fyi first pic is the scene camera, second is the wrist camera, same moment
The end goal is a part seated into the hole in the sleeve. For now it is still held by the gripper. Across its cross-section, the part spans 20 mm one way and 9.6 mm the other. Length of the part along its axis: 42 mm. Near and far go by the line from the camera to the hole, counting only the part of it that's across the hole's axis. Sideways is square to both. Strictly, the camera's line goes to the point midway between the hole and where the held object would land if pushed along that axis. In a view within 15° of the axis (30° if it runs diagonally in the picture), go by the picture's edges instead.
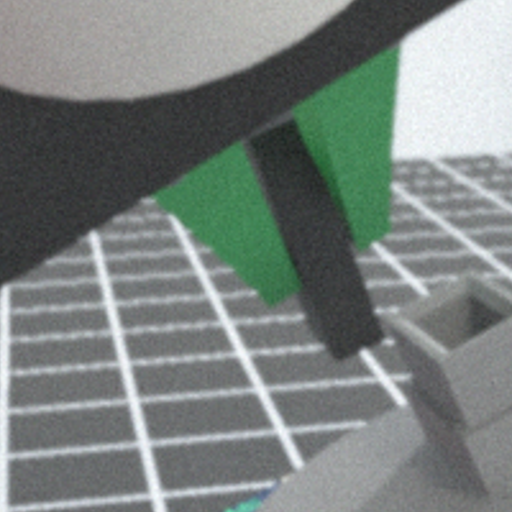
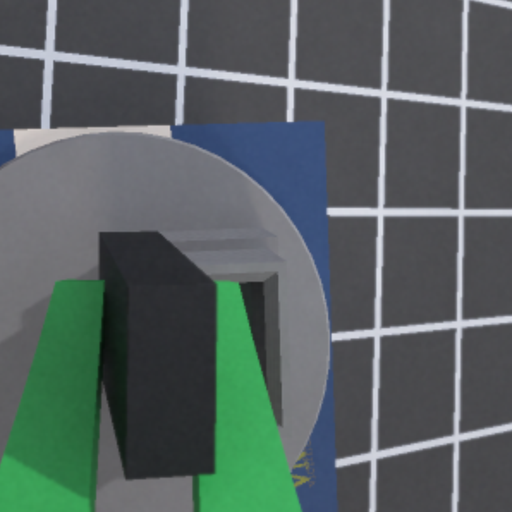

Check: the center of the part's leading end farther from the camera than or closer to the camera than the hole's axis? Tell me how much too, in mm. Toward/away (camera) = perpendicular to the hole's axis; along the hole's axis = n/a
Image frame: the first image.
7.5 mm farther
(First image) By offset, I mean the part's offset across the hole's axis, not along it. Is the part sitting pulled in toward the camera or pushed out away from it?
Pushed out away from the camera, 7.5 mm.
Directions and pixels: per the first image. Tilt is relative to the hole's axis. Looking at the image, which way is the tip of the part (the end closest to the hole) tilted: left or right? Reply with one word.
left
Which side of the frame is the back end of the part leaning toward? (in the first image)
Right
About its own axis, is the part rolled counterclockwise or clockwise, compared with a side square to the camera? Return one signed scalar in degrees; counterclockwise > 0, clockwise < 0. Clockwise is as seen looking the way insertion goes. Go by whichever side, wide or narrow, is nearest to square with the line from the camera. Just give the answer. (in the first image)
7.7
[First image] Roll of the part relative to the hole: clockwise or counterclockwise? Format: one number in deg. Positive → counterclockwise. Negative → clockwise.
-2.4
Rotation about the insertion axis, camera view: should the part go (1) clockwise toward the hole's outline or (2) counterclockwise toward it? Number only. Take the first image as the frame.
2
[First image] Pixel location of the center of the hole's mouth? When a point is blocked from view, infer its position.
(456, 312)
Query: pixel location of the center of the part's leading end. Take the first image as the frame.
(347, 335)
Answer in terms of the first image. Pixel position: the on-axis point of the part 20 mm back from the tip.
(307, 235)
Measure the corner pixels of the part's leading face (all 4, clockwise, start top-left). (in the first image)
(310, 331), (357, 310), (386, 340), (336, 363)
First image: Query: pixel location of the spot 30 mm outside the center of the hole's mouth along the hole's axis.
(388, 159)
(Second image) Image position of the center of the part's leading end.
(127, 293)
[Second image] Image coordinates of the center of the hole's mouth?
(234, 352)
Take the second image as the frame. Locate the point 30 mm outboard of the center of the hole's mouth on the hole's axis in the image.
(278, 425)
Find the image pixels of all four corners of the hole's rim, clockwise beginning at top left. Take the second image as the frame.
(197, 287), (266, 283), (270, 416), (201, 421)
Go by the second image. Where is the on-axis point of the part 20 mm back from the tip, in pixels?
(144, 326)
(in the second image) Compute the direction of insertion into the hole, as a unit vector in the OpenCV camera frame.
[-0.09, 0.02, 1.00]
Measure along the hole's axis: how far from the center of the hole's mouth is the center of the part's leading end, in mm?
1.9 mm
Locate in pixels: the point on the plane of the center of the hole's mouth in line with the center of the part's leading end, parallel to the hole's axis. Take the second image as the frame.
(127, 291)
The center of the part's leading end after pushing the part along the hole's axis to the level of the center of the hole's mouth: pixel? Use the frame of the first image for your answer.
(351, 344)
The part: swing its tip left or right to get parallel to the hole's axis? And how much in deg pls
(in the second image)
3.9° right
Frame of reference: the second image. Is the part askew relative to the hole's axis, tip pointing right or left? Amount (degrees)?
3.9° left
